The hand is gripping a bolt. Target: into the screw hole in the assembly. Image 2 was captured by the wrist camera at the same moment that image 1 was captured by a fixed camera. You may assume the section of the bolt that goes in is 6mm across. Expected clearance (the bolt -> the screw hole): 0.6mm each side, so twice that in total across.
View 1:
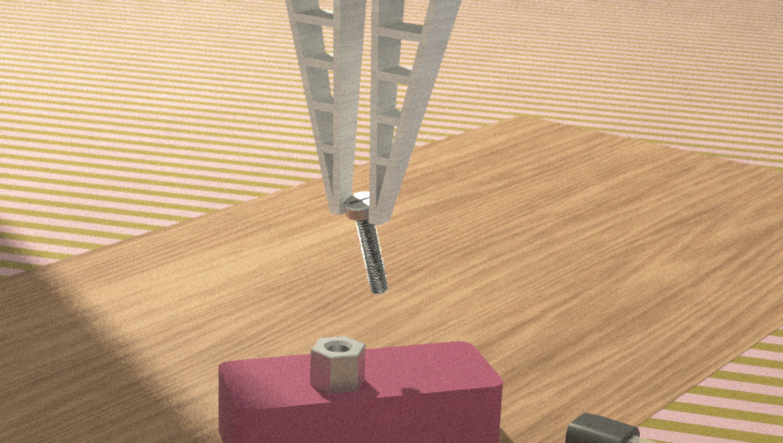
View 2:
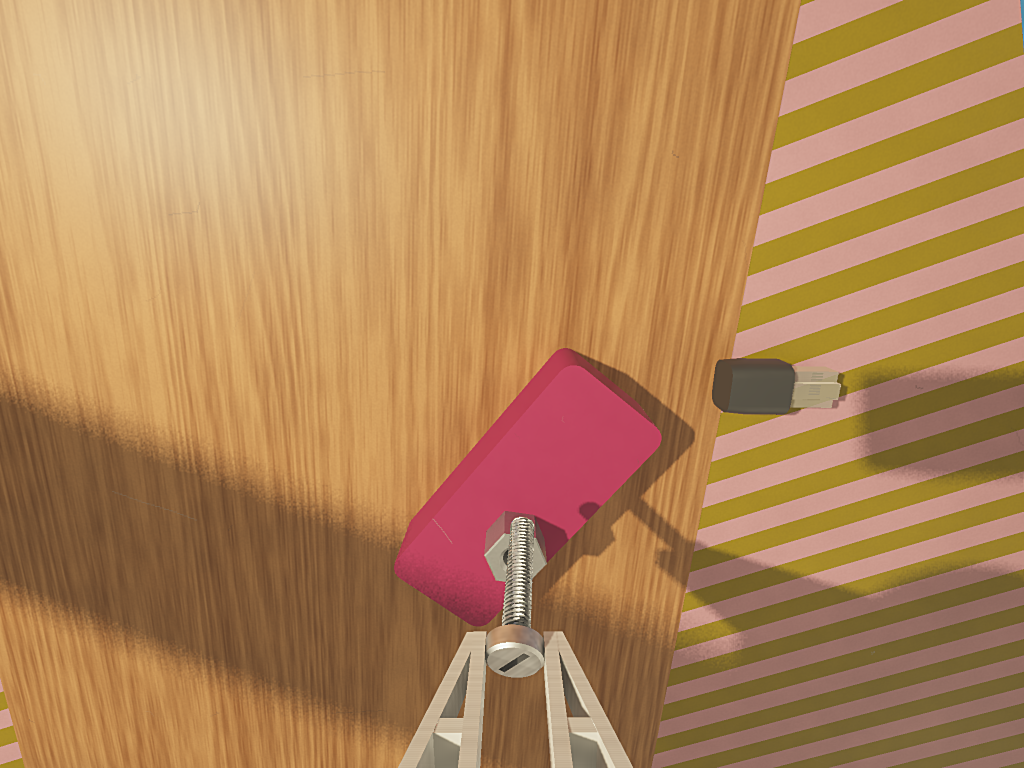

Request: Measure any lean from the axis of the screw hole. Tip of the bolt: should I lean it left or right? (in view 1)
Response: Left.

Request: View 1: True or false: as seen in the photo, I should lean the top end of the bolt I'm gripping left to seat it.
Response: False

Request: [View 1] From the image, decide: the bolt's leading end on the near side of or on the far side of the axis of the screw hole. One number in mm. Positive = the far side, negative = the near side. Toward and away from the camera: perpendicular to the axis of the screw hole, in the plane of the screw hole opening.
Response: 15.5

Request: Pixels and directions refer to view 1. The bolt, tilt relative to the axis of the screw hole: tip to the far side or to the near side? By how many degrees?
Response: Far side, 11°

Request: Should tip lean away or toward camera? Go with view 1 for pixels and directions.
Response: toward
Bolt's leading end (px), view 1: (379, 290)
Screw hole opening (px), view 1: (338, 346)
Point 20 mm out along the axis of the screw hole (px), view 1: (340, 287)
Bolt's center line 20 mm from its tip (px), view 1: (368, 237)
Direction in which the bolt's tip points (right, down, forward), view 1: [0.17, 0.86, 0.49]
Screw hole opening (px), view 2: (515, 560)
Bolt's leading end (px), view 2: (522, 524)
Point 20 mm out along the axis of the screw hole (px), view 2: (516, 610)
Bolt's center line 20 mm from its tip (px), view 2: (518, 596)
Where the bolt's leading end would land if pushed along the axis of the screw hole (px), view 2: (521, 497)
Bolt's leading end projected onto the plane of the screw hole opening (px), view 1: (378, 328)

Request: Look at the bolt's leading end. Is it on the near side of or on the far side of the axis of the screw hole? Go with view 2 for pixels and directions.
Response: Near side

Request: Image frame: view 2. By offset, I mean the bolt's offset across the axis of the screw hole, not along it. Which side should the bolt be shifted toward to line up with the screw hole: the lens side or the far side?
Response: the far side
